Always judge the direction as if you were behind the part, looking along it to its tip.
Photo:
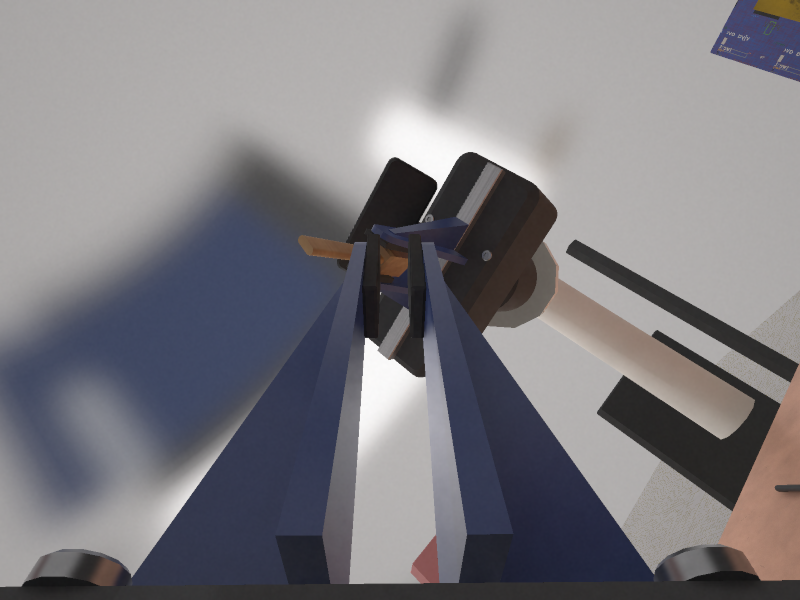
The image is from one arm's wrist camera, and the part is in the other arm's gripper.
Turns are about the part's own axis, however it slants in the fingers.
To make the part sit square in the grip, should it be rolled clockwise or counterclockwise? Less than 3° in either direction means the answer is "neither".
Clockwise
